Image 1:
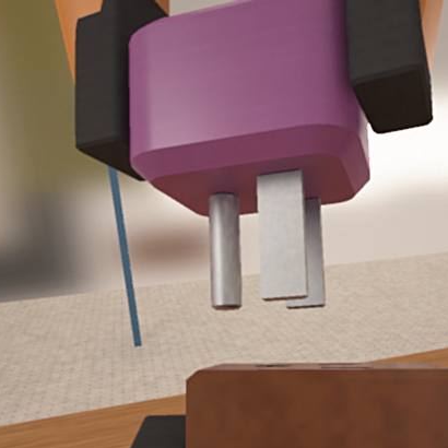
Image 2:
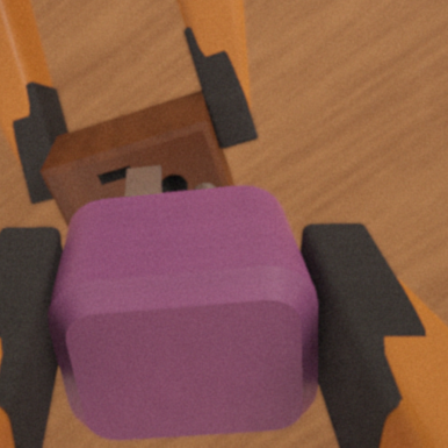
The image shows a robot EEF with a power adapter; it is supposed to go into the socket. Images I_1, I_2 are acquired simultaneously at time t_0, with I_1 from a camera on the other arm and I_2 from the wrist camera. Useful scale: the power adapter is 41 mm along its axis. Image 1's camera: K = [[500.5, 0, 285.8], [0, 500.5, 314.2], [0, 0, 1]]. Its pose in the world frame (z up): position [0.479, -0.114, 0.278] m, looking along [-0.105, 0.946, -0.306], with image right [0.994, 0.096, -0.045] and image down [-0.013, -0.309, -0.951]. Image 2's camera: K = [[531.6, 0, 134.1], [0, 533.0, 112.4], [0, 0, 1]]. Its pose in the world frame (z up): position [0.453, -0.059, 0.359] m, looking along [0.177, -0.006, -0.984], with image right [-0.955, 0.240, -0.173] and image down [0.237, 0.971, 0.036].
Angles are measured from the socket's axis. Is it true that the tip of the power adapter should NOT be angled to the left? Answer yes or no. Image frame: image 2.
yes
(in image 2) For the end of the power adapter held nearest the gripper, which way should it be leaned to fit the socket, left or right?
left
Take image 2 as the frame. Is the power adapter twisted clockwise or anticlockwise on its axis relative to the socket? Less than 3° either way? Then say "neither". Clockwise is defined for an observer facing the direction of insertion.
clockwise
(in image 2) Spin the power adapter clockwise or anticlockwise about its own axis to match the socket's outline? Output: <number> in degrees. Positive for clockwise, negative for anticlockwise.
-13
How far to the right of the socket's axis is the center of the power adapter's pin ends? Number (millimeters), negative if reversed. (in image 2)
5.4
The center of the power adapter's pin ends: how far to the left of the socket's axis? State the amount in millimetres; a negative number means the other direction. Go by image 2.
-5.4
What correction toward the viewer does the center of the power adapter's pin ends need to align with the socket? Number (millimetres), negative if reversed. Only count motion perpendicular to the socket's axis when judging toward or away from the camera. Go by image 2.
-5.5
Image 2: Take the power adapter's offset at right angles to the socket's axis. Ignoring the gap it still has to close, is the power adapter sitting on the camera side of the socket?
Yes
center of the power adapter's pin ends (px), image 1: [263, 306]
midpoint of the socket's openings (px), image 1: [310, 365]
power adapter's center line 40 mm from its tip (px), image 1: [254, 55]
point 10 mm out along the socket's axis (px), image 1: [309, 301]
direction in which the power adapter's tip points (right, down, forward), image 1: [0.04, 1.00, -0.09]
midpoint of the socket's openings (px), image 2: [148, 193]
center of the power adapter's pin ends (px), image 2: [174, 195]
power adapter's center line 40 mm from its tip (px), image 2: [186, 369]
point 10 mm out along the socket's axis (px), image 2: [145, 220]
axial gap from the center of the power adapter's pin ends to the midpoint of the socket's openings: 9.1 mm
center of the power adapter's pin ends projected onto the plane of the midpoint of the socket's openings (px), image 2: [174, 172]
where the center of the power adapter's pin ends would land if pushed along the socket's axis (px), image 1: [263, 366]
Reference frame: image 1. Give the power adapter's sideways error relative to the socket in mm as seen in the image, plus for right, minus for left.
-7.1 mm
